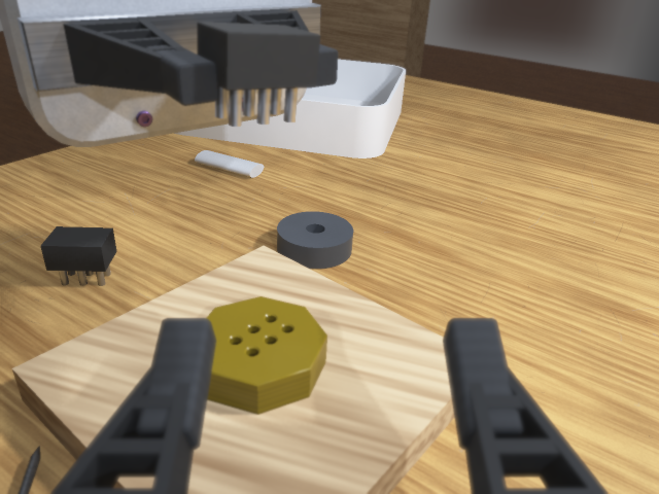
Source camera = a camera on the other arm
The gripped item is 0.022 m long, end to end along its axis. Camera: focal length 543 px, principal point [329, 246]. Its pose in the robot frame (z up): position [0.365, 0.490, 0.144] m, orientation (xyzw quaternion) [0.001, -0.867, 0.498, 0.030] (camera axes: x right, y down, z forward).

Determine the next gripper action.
Swing the gripped item's rear end 3° left and 3° towards the camera, pivoting on its lower end. Twist it 15° counterclockwise, as seen from its rear end. Move the gripped item 0.9 mm right. Then slide it straight in.
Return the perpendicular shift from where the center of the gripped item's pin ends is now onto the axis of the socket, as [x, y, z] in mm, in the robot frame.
[-0.9, -0.2, 0.0]
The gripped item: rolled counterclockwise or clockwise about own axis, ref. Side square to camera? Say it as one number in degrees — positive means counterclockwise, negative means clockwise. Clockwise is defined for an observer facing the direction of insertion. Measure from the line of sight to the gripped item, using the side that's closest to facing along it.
29
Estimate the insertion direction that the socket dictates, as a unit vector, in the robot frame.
[0.00, 0.00, -1.00]
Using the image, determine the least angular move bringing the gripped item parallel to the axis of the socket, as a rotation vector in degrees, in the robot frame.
[-3, 3, 0]
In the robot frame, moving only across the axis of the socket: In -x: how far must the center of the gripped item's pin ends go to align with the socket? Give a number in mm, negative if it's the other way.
0.9
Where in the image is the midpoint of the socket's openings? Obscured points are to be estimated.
[261, 333]
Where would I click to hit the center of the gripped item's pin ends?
[255, 118]
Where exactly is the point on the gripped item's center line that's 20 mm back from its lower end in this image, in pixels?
[258, 38]
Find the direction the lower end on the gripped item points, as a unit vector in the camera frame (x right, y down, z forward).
[-0.10, 0.88, 0.46]
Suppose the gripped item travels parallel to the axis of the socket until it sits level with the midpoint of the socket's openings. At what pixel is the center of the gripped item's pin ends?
[259, 334]
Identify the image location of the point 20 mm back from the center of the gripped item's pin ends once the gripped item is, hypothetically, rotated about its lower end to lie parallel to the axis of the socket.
[254, 39]
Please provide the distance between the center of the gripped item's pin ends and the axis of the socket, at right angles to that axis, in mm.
0.9 mm
